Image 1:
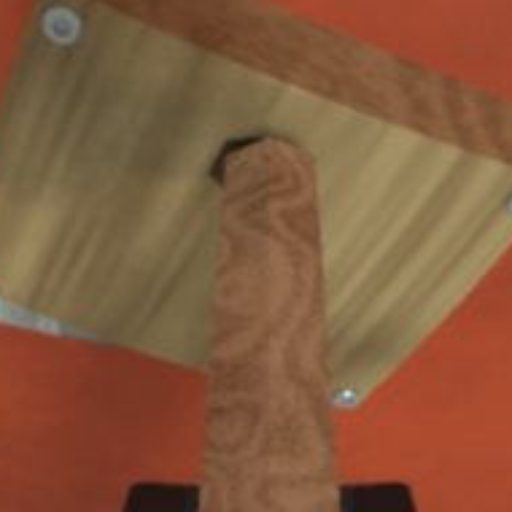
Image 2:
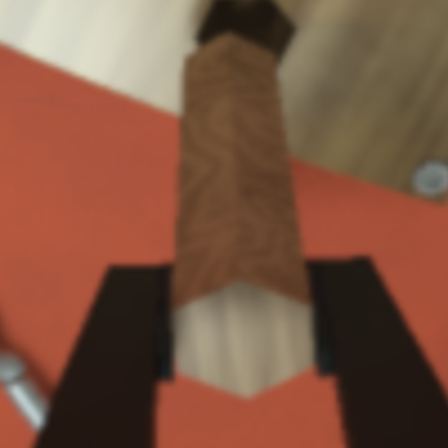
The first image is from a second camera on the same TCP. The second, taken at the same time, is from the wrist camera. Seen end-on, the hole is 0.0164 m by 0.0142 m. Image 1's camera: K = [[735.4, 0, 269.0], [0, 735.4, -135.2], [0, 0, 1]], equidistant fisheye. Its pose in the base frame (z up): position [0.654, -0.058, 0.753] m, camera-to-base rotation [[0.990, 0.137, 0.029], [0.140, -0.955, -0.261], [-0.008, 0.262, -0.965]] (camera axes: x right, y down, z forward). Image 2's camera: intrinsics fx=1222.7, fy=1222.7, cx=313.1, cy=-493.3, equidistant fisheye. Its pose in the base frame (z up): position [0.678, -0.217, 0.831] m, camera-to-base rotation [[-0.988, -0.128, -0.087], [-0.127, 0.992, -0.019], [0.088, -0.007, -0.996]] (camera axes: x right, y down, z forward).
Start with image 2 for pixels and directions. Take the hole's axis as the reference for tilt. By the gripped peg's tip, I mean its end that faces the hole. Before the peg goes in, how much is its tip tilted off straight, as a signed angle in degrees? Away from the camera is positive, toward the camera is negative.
+2°
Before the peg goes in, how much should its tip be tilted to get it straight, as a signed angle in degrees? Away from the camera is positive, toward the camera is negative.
-2°
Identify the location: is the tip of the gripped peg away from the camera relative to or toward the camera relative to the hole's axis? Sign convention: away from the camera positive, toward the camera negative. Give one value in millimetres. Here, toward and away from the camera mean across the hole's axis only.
4.5
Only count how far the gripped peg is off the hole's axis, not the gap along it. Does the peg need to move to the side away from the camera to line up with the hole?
No
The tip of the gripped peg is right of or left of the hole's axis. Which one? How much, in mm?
Left, 2.8 mm
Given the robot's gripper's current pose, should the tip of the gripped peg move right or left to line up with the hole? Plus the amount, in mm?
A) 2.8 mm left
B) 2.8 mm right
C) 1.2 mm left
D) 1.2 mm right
B
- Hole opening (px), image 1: (254, 170)
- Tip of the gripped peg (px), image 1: (270, 174)
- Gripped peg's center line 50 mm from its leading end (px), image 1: (269, 455)
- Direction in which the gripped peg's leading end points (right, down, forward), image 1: [0.00, -0.30, 0.95]
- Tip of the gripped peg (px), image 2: (230, 79)
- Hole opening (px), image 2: (245, 34)
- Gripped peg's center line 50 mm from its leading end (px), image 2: (238, 251)
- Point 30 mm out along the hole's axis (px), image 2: (253, 124)
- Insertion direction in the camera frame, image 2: [-0.09, 0.01, 1.00]
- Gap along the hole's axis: 6.7 mm
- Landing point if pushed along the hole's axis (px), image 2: (229, 61)
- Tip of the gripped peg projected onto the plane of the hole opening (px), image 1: (270, 149)
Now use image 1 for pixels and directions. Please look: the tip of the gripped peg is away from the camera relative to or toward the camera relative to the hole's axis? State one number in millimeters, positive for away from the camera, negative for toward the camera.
-4.6
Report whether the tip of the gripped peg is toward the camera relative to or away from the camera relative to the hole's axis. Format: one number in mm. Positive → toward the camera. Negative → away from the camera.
4.6
